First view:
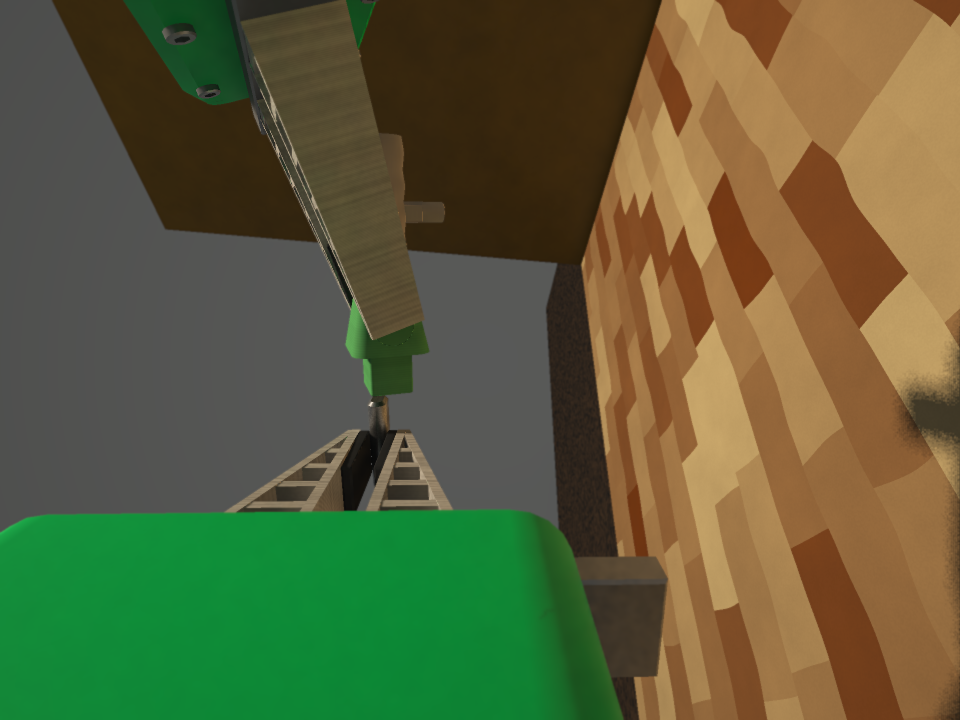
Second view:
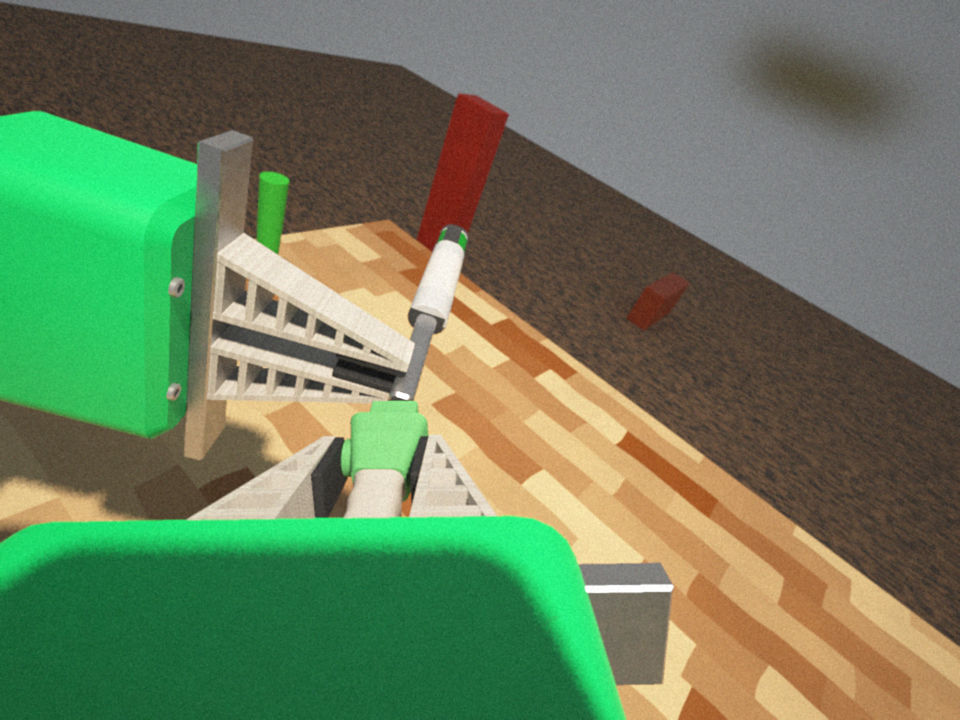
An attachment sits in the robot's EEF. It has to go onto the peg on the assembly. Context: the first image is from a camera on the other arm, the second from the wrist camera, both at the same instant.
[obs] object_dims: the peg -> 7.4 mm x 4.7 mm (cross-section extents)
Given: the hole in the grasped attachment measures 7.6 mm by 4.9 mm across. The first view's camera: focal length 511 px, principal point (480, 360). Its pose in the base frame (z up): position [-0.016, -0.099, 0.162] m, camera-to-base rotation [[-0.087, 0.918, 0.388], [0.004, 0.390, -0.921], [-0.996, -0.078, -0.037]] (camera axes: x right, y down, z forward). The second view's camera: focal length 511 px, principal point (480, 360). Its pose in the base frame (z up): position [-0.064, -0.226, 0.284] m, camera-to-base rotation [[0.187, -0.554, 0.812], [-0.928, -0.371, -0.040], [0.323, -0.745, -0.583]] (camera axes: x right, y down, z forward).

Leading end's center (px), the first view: (388, 387)
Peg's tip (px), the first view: (377, 398)
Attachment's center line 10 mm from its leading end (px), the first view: (386, 348)
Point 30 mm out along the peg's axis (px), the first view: (370, 279)
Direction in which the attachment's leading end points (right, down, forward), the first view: [0.00, 0.97, 0.24]
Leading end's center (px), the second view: (396, 414)
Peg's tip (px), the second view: (400, 401)
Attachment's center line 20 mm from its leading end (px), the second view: (385, 464)
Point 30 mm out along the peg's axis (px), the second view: (375, 475)
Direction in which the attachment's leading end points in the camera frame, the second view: [0.01, -0.54, 0.84]
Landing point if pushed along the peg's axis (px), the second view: (398, 408)
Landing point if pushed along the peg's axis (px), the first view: (388, 397)
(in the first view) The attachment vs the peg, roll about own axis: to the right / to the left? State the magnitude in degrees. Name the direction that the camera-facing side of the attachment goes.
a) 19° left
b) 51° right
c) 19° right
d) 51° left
c
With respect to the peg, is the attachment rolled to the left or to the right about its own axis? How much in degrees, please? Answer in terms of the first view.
Right, 19°
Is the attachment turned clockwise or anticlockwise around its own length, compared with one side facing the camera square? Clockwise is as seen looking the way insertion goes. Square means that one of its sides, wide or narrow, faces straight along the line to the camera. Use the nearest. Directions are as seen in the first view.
Anticlockwise
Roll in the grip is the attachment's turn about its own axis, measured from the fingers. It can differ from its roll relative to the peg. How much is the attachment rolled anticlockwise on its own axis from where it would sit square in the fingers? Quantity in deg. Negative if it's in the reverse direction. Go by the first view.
0
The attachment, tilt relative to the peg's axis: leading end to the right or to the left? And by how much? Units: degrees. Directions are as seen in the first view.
Left, 1°
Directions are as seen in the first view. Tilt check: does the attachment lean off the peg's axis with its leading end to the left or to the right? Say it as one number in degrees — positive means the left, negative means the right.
1
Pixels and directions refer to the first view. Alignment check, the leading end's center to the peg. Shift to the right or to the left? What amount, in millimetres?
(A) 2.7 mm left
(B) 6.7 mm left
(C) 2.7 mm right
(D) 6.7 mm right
A
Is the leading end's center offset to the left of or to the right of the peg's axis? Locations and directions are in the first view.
Right
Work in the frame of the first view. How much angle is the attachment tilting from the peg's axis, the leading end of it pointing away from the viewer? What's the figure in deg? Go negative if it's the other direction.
-3
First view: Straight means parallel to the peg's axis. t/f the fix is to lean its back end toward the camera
true
